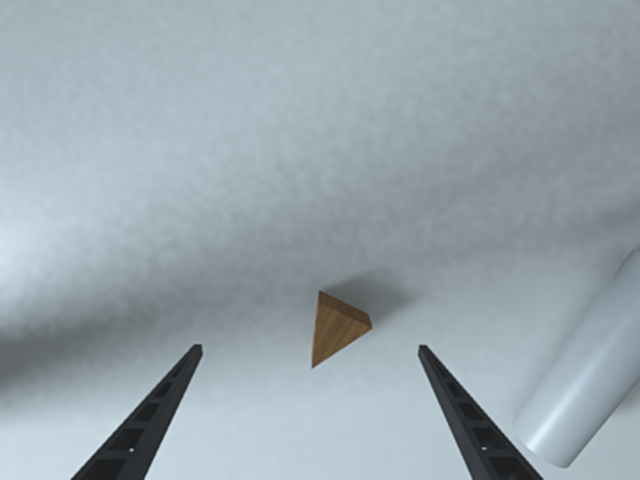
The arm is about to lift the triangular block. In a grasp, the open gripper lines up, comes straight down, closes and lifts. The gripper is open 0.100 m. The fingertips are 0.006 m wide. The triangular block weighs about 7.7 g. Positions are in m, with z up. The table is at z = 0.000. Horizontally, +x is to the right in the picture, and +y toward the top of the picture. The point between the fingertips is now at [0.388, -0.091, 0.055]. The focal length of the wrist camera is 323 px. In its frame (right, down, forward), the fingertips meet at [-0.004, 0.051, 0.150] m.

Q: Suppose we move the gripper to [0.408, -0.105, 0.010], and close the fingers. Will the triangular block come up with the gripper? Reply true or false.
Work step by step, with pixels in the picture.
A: Open fingertips: [260, 320] and [424, 321]
Their height above the table: 0.010 m
Way in: clear.
The fingers overlap it by 0.006 m from their tips.
Width at the pads: 0.033 m
Once gripped, the pads press on it head-on.
Weight: about 7.7 g
Center of mass: [333, 326], 0.008 m horizontally from the middle of where it's gripped
The pads can hold that.
Answer: true
